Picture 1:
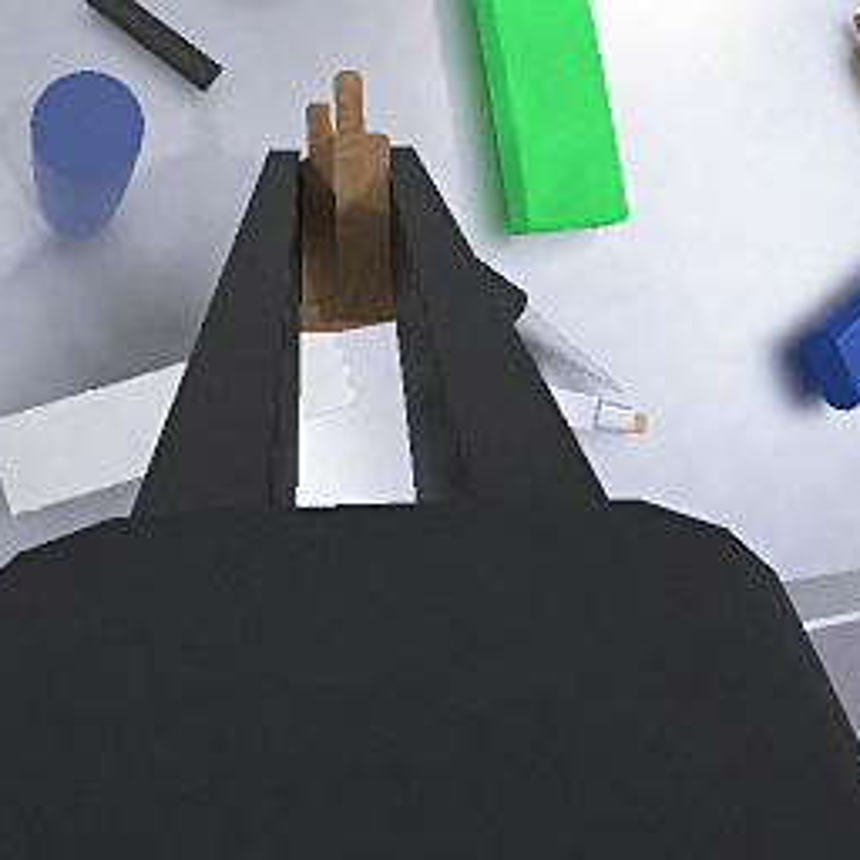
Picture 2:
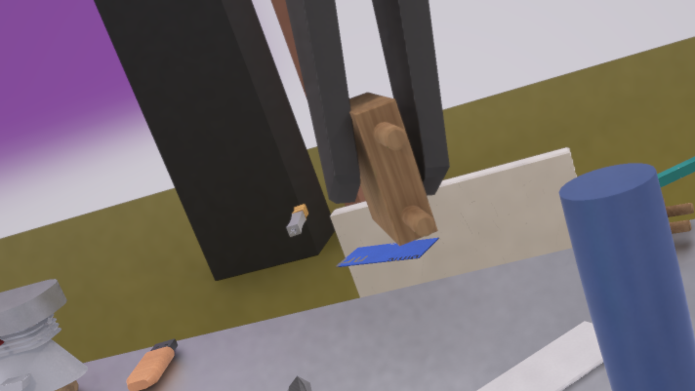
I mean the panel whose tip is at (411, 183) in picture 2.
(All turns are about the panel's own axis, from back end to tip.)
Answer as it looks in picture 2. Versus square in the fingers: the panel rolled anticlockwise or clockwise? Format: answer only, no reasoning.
anticlockwise
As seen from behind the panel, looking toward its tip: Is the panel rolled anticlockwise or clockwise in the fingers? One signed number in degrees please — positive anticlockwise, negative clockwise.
-16
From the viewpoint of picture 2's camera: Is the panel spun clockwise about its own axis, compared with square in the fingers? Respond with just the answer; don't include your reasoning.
no
